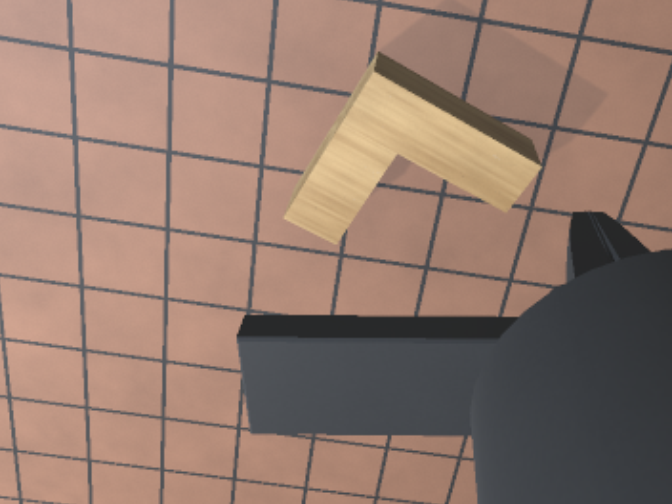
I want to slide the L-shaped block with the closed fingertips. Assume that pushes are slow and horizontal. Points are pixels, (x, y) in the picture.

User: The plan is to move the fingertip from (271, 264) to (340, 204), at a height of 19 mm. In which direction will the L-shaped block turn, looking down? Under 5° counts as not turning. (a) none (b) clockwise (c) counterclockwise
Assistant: a
